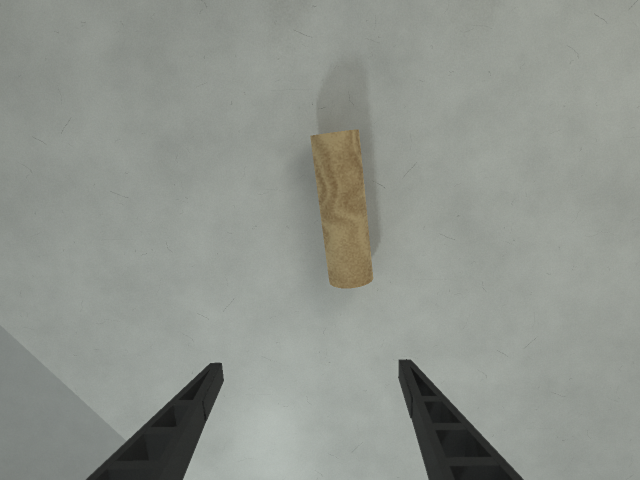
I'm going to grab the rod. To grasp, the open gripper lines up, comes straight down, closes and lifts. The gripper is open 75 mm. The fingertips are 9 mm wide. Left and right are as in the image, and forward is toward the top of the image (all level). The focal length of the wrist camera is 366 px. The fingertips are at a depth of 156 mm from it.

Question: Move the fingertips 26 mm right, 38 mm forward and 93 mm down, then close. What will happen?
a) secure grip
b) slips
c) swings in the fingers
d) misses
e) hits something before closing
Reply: a

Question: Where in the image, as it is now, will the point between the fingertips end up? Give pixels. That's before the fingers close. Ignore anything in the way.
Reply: (356, 232)

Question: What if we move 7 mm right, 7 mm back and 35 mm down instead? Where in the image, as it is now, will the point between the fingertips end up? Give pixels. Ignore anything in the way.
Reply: (326, 340)

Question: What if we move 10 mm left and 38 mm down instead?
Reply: (294, 326)

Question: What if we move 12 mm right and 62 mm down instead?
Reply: (335, 306)

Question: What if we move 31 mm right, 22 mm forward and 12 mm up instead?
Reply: (389, 338)

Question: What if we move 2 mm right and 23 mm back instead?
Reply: (314, 415)

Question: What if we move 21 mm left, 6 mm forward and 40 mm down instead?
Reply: (274, 314)

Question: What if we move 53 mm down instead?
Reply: (314, 313)

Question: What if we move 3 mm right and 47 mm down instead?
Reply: (319, 318)
